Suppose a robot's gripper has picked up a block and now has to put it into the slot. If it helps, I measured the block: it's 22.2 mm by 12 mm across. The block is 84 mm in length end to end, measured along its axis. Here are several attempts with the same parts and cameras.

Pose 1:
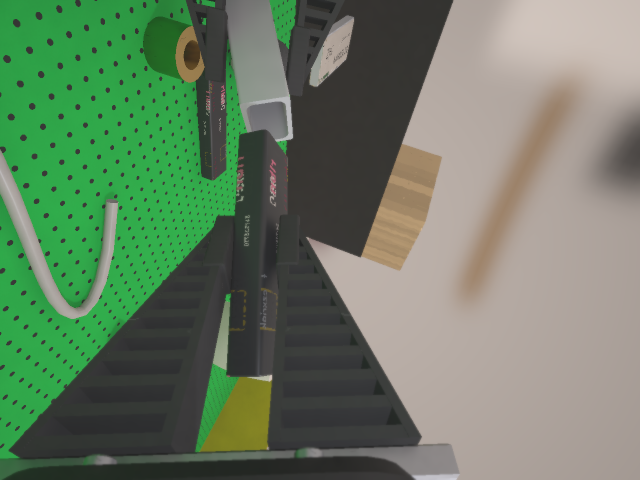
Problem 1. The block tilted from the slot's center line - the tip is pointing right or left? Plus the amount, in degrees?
10° right
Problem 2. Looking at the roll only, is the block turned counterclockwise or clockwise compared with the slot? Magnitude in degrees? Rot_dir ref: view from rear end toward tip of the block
18° counterclockwise
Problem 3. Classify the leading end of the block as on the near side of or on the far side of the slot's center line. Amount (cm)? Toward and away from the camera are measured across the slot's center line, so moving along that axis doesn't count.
0.03 cm to the near side
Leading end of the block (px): (264, 146)
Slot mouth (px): (268, 123)
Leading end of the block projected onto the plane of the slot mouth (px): (260, 124)

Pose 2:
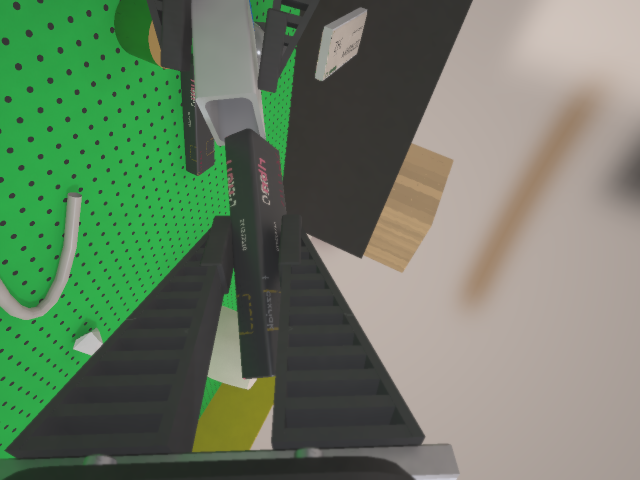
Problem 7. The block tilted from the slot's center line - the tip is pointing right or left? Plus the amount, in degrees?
0°
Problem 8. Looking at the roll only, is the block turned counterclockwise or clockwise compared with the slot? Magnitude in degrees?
26° counterclockwise
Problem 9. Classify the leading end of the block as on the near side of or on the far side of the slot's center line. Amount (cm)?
1.48 cm to the far side
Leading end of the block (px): (253, 144)
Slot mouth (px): (234, 122)
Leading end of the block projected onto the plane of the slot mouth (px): (253, 143)

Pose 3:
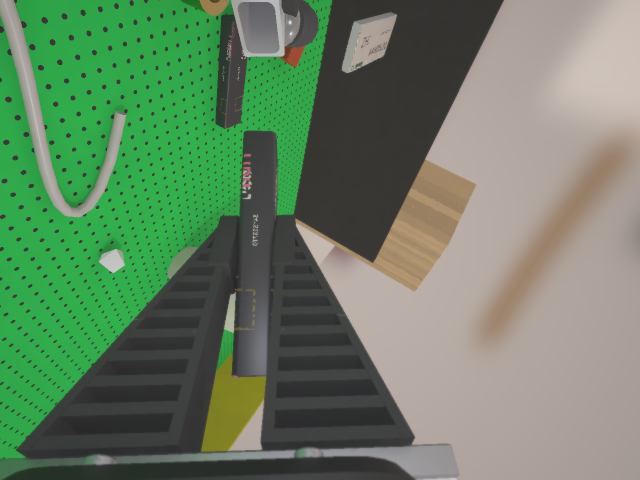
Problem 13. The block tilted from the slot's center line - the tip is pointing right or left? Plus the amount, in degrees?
0°
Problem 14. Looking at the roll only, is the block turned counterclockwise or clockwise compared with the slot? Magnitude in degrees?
4° clockwise
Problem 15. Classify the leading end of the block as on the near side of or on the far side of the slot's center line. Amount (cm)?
0.45 cm to the far side
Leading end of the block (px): (261, 146)
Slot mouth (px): (259, 29)
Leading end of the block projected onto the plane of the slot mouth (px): (265, 39)
